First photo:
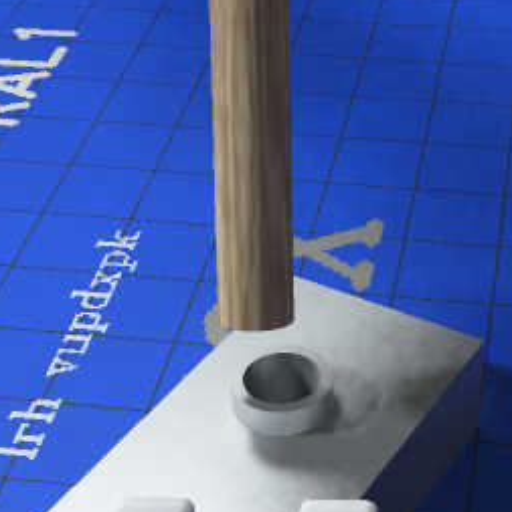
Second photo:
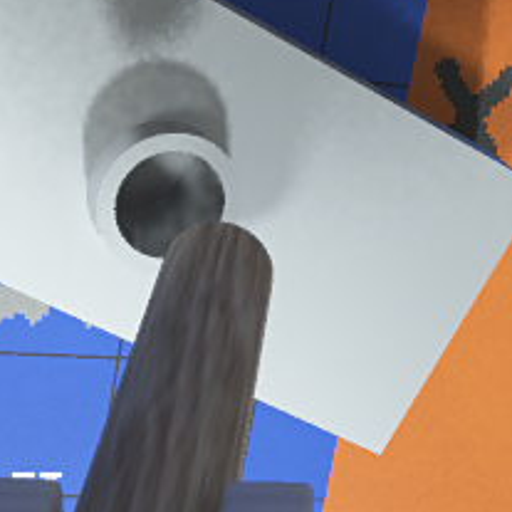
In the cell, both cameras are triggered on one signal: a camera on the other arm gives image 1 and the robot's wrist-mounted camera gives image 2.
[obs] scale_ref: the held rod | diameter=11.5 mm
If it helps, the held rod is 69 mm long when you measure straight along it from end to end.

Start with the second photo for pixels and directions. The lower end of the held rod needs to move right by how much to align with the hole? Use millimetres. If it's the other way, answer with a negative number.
-2
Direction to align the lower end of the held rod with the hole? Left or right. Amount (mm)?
Left, 2 mm
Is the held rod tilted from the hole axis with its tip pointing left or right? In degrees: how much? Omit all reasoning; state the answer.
Right, 22°
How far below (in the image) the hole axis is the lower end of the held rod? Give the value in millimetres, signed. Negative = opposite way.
3
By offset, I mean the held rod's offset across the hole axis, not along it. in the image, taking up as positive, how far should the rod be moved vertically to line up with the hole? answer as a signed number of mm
+3 mm
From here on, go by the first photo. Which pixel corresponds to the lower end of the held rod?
[256, 320]
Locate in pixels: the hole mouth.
[281, 377]
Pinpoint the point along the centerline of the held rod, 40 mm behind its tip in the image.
[250, 56]
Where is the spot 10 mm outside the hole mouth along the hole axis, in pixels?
[279, 328]
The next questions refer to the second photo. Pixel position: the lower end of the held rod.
[217, 274]
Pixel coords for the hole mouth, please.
[170, 205]
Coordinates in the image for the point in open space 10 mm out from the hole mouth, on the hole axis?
[195, 235]
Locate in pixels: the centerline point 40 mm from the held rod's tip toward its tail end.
[171, 453]
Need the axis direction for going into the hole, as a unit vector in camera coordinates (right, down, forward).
[-0.31, -0.29, 0.90]
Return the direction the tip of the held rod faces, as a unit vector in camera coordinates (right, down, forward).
[0.06, -0.29, 0.96]
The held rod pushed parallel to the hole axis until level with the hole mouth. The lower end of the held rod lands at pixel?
[184, 232]
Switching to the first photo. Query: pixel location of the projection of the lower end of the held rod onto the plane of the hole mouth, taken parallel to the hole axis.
[260, 384]
